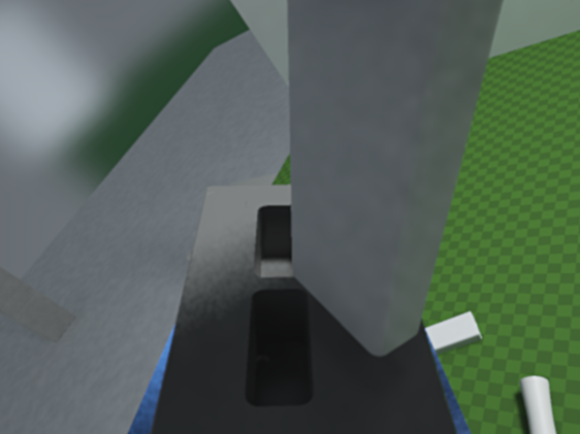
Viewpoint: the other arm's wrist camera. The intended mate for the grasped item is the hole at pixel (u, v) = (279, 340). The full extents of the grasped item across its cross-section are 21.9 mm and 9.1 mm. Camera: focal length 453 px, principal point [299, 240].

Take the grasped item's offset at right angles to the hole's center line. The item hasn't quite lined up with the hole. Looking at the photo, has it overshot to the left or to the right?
It has overshot to the right.
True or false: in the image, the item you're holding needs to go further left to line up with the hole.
True
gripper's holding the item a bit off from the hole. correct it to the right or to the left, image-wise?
to the left
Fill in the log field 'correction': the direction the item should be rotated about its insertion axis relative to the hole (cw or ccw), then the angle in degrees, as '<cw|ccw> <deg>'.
cw 34
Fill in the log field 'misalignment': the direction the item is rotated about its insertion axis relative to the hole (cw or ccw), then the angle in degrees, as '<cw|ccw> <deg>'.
ccw 34
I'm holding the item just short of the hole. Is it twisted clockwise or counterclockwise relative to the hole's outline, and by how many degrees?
Counterclockwise, 34 degrees.
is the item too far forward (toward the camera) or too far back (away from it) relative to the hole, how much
too far back, 4.4 mm
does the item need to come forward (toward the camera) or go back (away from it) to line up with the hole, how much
forward, 4.4 mm
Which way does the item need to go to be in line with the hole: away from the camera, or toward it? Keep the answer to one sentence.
It needs to go toward the camera.
